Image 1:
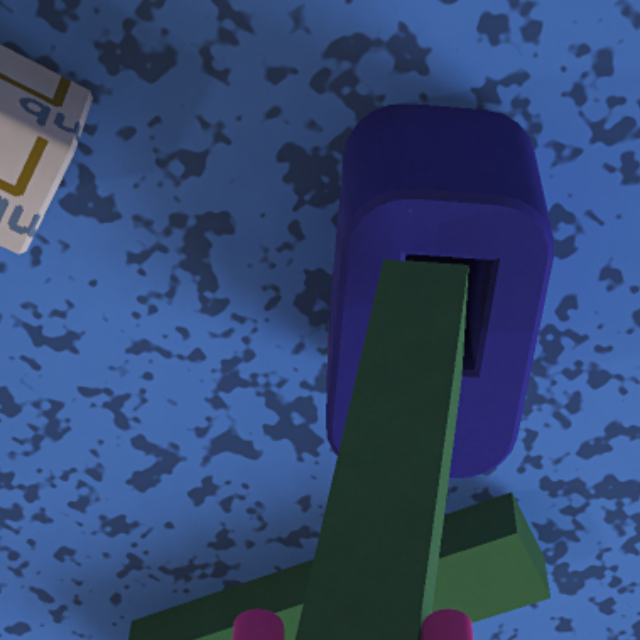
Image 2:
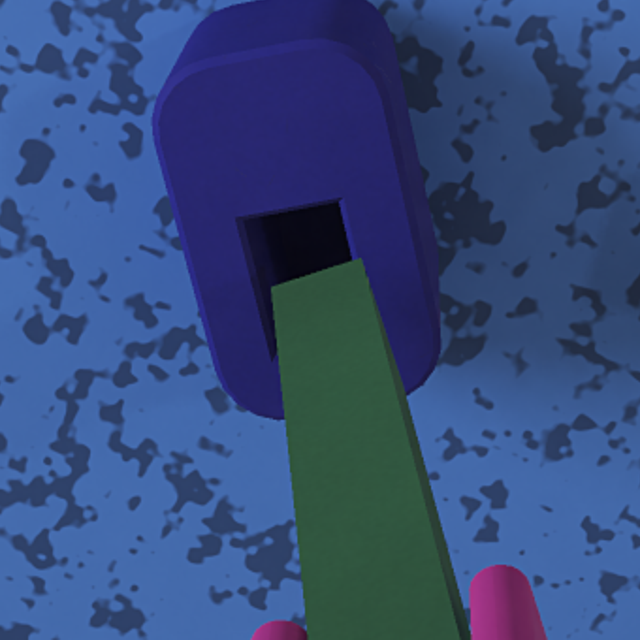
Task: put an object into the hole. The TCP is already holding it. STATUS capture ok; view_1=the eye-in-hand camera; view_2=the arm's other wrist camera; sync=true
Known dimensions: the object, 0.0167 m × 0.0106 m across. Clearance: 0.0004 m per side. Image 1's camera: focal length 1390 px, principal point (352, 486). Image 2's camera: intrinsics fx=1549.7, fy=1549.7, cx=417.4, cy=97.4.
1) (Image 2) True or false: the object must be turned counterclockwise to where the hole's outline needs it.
False
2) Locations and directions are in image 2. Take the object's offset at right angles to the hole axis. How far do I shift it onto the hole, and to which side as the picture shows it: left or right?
4 mm to the left
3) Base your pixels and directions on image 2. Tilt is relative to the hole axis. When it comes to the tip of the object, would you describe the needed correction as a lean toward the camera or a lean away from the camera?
Toward
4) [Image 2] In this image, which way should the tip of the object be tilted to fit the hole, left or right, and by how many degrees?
Right, 7 degrees
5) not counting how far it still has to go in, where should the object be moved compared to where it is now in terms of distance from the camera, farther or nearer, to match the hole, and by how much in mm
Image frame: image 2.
nearer, 3 mm
